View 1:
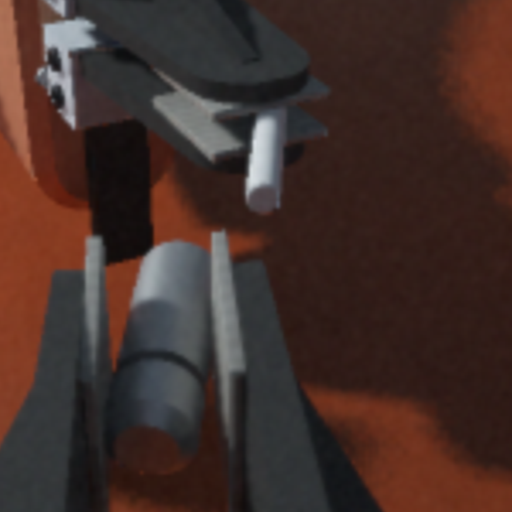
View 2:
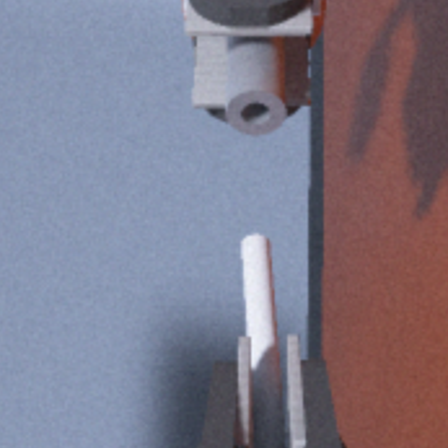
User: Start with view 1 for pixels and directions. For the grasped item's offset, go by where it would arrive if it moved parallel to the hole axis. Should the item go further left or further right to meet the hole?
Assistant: left
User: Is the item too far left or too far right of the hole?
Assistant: right
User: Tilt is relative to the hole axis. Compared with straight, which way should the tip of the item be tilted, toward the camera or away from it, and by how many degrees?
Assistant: Away from the camera, 3°
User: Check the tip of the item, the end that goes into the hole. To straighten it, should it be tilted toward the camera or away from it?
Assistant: Away from it
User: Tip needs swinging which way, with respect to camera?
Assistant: Away from the camera.
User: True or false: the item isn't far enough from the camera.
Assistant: True
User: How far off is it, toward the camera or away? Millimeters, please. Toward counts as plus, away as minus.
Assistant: +2 mm
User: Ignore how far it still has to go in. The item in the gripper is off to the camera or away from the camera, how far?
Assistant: To the camera, 2 mm.
